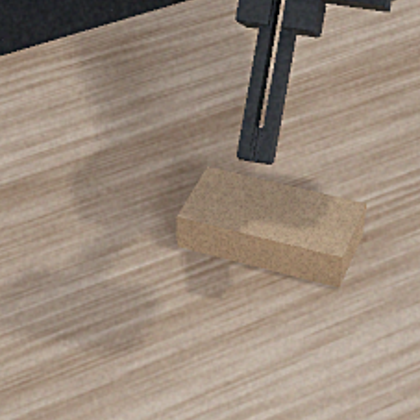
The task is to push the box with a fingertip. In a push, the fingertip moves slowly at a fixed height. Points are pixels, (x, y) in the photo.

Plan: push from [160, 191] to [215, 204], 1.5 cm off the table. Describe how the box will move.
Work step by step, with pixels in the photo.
In the photo, it goes mostly right.
The center of mass is at [271, 225]. Projected to the push's height, it's at [271, 218].
The push's line passes through the center of mass.
Pushing right, through the center of mass, slides it with almost no turn.
Answer: It slides along with almost no turn.
